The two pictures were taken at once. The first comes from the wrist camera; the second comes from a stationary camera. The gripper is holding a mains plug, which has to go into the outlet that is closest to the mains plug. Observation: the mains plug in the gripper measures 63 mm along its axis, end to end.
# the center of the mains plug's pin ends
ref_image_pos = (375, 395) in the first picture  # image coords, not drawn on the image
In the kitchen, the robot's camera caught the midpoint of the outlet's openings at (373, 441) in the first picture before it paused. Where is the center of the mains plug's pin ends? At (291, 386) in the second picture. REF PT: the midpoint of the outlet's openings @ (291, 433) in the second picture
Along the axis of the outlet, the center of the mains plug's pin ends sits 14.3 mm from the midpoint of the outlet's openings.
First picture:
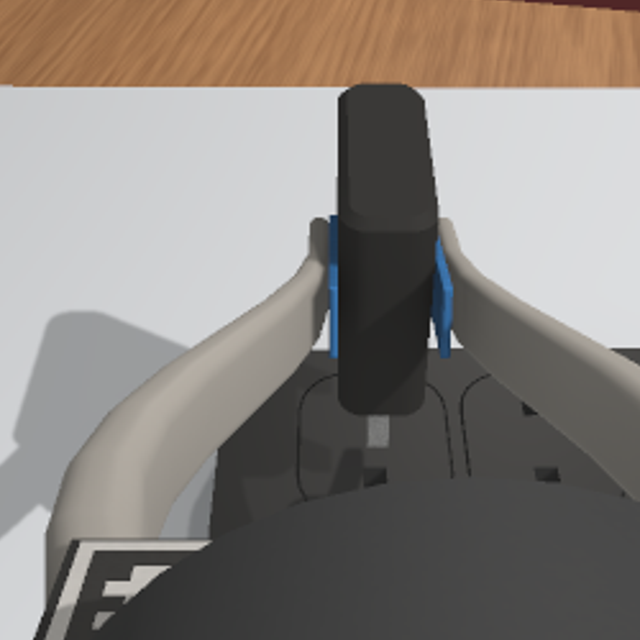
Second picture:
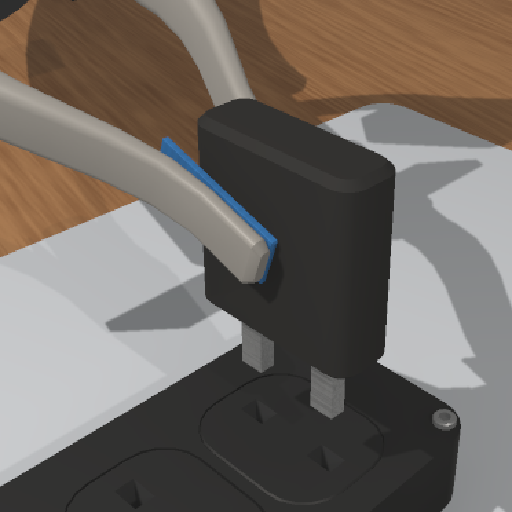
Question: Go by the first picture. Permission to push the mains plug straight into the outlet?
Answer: Yes. It's lined up and straight, so guide it straight in.
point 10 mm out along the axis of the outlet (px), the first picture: (374, 409)
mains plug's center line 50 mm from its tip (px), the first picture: (382, 203)
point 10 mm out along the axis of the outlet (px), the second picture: (291, 400)
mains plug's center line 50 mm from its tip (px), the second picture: (292, 193)
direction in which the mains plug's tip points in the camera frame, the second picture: [-0.04, 0.88, 0.48]
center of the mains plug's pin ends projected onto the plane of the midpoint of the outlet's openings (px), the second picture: (291, 434)
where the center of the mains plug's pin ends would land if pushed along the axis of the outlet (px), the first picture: (374, 440)
